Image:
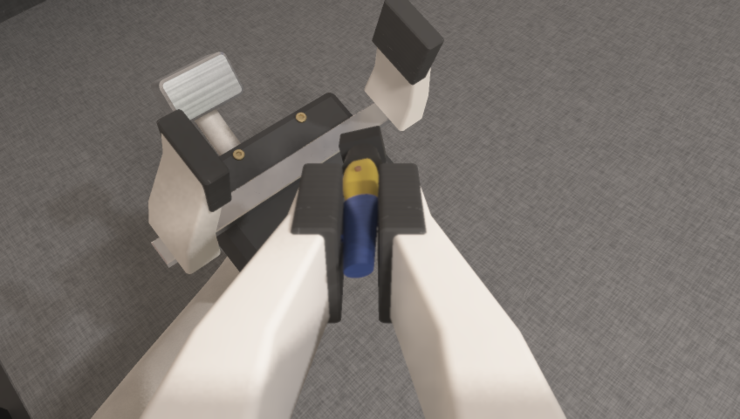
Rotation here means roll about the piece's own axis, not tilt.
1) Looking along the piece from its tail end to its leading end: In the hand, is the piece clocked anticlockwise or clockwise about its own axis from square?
Anticlockwise

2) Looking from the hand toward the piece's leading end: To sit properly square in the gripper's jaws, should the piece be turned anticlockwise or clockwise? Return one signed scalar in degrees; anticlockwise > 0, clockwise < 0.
-13

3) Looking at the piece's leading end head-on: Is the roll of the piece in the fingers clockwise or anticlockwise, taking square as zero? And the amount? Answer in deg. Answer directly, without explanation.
Clockwise, 13 deg
